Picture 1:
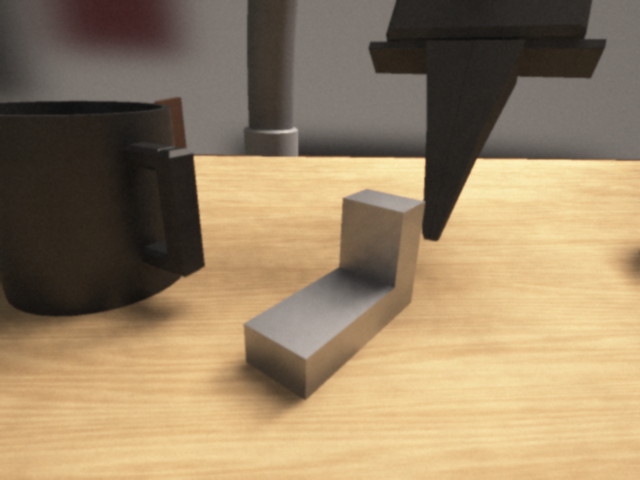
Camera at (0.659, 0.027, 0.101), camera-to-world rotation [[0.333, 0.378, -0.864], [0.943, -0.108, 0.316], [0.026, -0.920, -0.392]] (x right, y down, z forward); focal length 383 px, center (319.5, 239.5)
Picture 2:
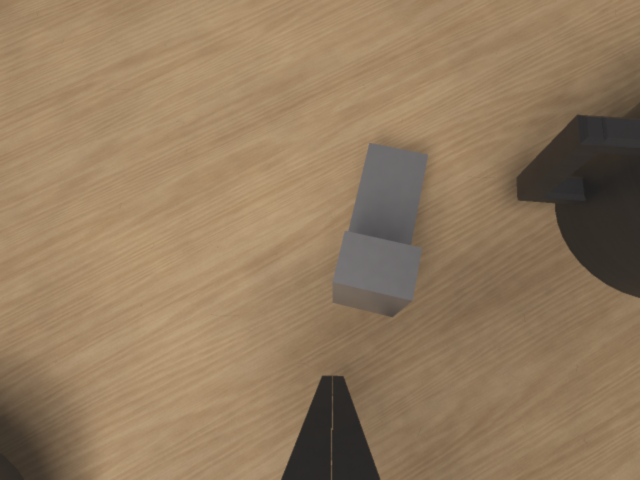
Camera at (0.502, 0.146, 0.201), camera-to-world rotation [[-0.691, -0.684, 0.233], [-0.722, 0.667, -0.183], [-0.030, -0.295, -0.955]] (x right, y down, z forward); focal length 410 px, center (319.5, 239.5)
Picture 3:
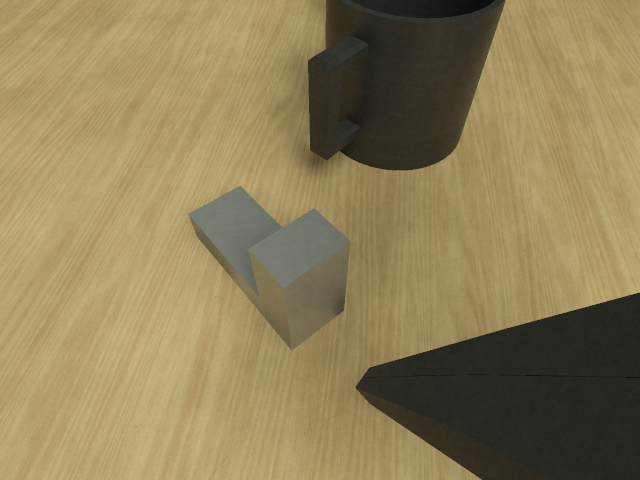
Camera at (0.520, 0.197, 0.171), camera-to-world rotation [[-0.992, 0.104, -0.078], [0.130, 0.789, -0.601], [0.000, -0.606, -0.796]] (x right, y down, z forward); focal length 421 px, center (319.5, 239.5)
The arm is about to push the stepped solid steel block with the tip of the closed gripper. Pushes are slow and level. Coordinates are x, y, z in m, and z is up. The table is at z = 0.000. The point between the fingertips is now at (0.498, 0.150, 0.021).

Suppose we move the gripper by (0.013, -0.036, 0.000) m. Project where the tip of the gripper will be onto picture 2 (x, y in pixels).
(371, 298)

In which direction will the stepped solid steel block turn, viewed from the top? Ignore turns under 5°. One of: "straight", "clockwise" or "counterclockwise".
straight
